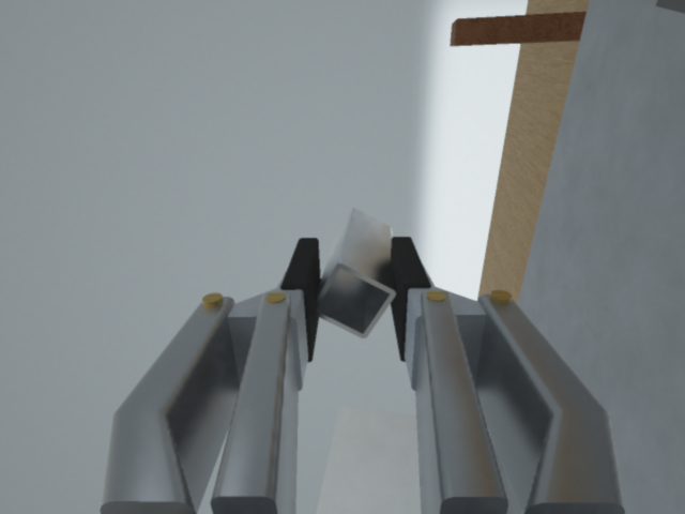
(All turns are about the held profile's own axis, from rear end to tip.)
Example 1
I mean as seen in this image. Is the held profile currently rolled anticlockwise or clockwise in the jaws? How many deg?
29° clockwise
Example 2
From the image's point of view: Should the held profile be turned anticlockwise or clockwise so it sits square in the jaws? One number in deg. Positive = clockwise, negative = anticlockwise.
-29
